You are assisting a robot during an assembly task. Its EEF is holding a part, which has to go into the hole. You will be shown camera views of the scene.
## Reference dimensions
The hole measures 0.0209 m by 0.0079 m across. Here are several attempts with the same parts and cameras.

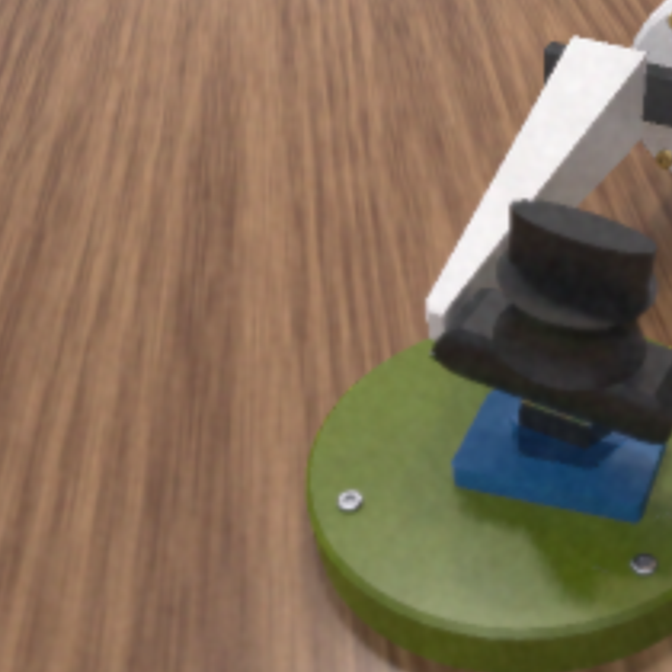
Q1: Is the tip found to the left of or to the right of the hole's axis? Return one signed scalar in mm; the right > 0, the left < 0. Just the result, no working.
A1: 0

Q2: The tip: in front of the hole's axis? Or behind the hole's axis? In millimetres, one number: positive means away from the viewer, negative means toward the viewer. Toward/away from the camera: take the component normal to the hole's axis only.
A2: 0

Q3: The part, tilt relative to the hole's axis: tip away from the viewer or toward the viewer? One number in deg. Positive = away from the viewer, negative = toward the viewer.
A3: +1.8

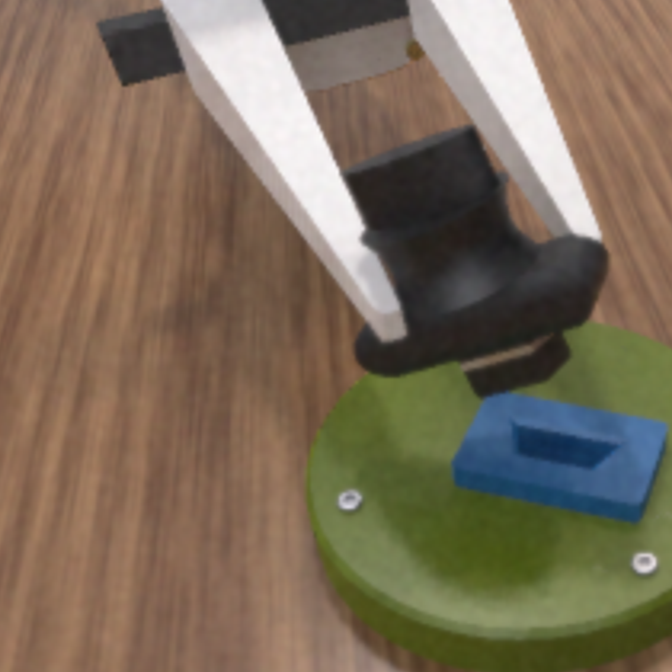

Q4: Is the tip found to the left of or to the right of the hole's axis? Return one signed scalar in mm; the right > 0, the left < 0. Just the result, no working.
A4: -7

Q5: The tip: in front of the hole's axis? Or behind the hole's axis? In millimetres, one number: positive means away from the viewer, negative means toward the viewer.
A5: +1

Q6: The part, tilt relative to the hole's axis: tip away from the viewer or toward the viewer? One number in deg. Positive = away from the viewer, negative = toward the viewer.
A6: -15.0

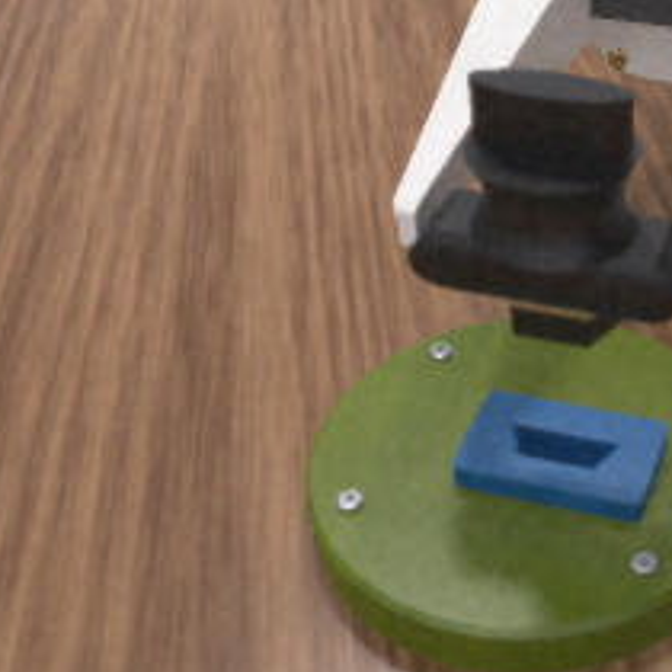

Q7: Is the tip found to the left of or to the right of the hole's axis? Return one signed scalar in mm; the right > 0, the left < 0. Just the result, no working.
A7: 0

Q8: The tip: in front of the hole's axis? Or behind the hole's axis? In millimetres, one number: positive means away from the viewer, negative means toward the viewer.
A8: 0

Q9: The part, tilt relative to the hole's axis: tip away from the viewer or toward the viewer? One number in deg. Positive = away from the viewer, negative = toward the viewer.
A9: +0.1

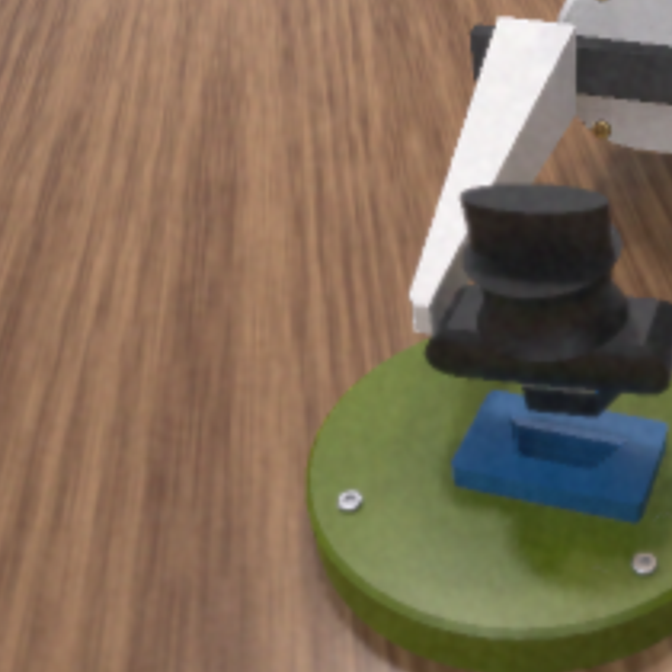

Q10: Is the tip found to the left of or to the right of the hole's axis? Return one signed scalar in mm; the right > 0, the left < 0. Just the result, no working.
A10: +1

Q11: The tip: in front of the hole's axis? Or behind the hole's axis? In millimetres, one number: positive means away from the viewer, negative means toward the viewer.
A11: +5

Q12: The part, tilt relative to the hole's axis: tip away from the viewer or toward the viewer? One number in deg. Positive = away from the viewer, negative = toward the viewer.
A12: +0.6

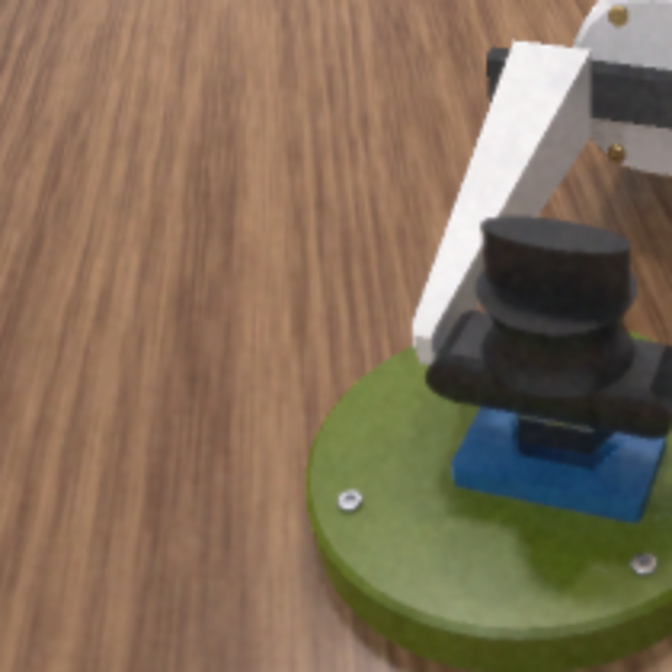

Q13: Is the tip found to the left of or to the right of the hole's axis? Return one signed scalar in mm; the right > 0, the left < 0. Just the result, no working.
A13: 0

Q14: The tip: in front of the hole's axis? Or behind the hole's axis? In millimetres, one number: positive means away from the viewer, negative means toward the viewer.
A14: 0

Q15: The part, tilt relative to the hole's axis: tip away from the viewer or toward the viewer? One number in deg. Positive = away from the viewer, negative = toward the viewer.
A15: 0.0

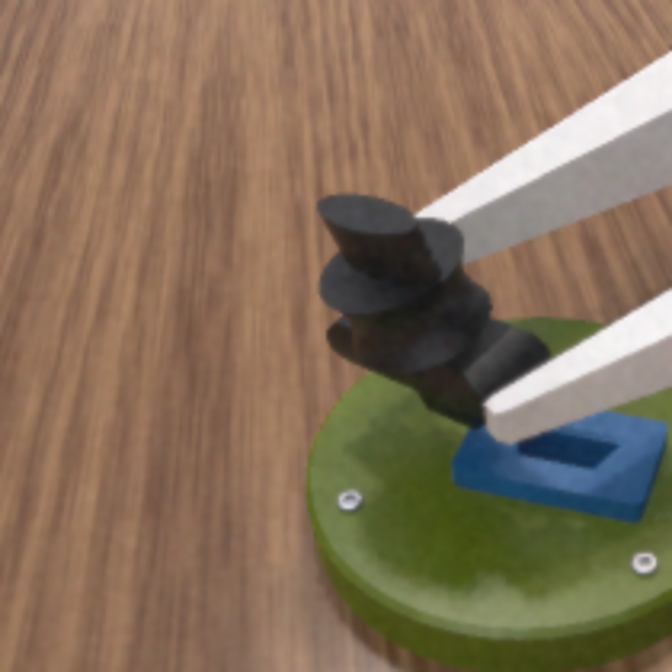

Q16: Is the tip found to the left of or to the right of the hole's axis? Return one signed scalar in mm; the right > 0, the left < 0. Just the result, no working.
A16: -18

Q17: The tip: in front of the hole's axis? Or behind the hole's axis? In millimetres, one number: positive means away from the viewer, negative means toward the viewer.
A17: +7
